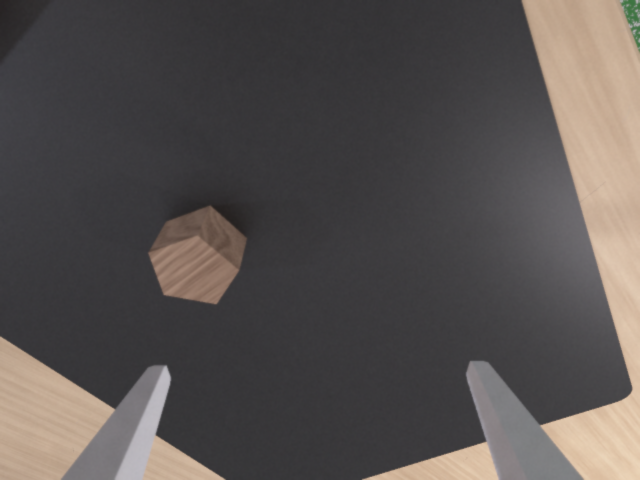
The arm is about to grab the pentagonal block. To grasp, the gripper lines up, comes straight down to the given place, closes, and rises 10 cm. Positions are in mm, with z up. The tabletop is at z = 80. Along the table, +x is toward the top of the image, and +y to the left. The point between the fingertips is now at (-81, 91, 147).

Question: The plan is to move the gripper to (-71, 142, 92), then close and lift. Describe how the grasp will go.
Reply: It's held firmly, and lifts cleanly.
